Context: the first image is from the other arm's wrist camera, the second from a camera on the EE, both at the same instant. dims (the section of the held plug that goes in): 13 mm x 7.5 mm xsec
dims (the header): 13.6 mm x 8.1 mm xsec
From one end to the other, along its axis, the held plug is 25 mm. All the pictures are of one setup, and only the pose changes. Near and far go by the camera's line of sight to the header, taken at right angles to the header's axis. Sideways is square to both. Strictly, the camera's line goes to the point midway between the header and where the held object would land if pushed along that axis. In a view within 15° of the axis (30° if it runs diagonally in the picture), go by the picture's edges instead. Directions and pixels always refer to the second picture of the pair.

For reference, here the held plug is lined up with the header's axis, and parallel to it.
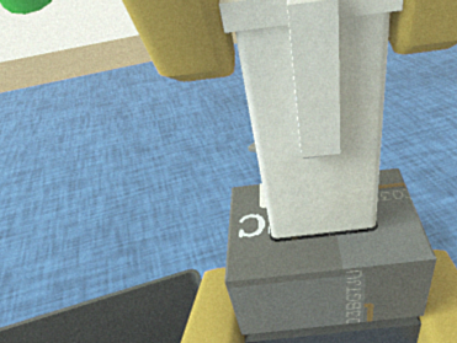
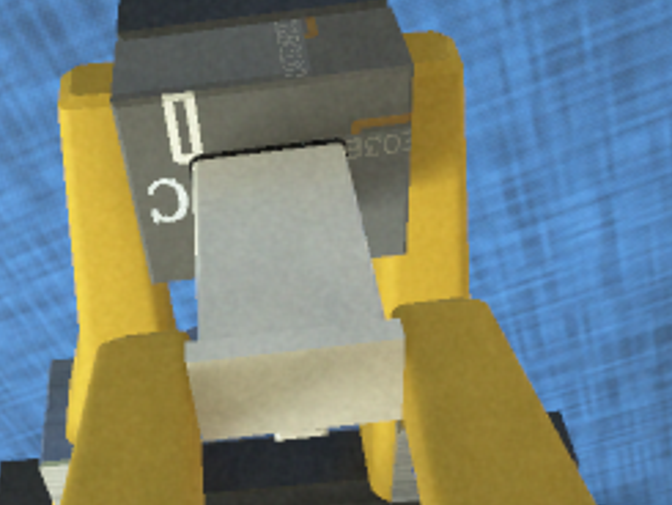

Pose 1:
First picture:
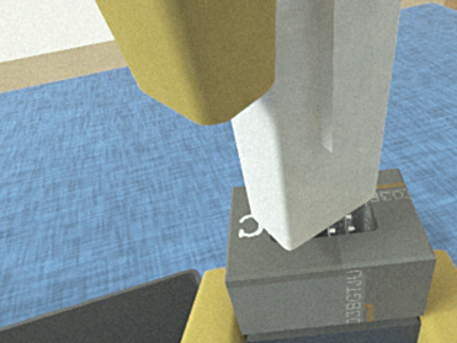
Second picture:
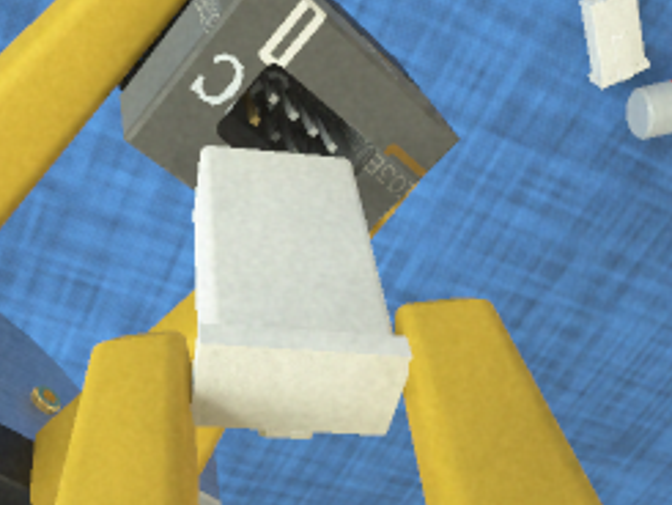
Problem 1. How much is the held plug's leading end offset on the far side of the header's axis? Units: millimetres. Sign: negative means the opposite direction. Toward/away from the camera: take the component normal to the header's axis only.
0.8

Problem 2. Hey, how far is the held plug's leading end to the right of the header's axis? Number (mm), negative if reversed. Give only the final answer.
-3.7

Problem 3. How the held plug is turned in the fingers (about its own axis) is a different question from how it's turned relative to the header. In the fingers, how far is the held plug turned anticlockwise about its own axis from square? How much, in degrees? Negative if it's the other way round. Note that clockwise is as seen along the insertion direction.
-14

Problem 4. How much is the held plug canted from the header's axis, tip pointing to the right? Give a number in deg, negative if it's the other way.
7
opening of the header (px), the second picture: (297, 141)

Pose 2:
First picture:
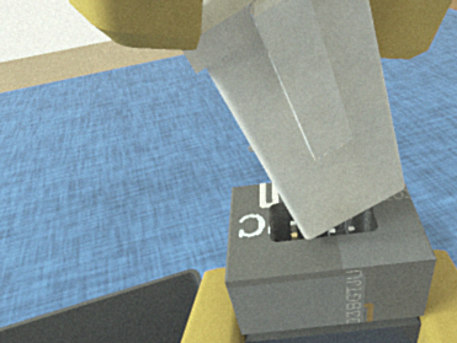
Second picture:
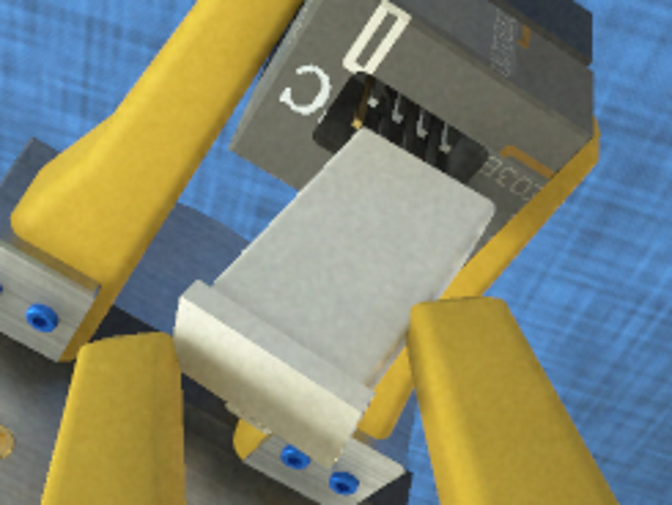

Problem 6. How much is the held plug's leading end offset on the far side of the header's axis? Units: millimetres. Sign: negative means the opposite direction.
2.2

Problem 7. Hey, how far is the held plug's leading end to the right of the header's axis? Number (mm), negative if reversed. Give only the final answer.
2.2

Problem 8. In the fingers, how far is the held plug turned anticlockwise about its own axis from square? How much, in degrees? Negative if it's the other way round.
-19

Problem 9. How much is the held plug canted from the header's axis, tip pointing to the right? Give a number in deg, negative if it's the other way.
19
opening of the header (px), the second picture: (399, 145)

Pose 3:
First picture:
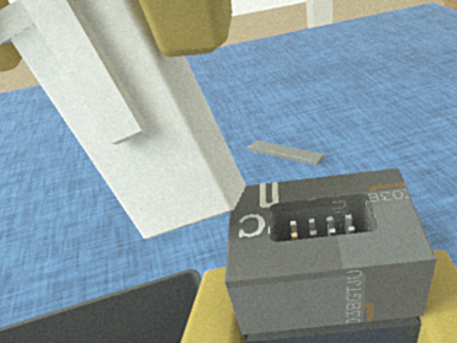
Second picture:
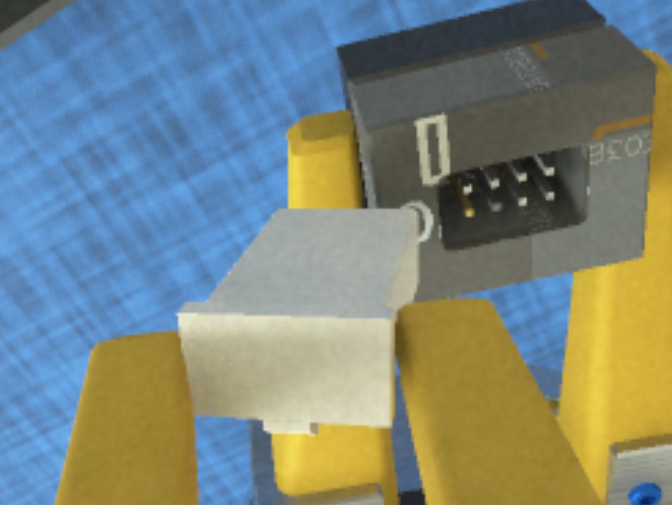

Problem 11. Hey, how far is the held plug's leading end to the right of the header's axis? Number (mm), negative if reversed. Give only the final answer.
-15.2

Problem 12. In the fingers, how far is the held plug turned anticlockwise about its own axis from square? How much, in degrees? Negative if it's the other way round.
-2

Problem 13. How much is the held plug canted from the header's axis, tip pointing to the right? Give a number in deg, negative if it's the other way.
11
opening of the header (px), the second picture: (513, 200)
